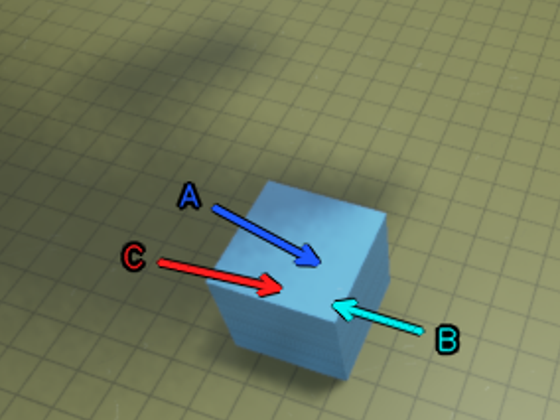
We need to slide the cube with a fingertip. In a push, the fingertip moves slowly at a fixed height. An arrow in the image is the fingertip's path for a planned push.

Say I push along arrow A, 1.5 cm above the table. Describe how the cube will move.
It slides, and turns clockwise by about 35° (seen from above).

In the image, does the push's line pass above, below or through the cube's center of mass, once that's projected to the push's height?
Above it

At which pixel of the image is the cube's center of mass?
[308, 281]

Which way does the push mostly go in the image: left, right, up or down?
right

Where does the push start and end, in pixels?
From [215, 208] to [315, 261]
